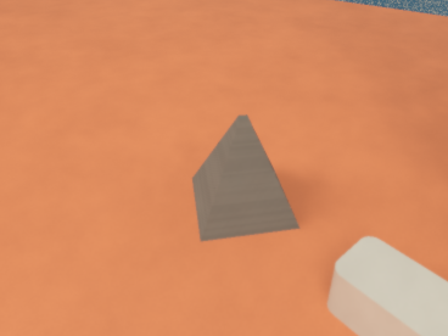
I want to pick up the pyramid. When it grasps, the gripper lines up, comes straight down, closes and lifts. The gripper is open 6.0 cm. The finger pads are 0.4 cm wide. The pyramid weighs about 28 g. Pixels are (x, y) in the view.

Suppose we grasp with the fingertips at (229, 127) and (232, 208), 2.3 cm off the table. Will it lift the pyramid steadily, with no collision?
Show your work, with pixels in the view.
Way in: clear.
The fingers overlap it by 2.1 cm from their tips.
Width at the pads: 2.3 cm
Once gripped, the pads press on it about 25° from head-on.
Weight: about 28 g
Center of mass: (242, 180), 0.5 cm horizontally from the middle of where it's gripped
The pads can hold that.
Answer: Yes.
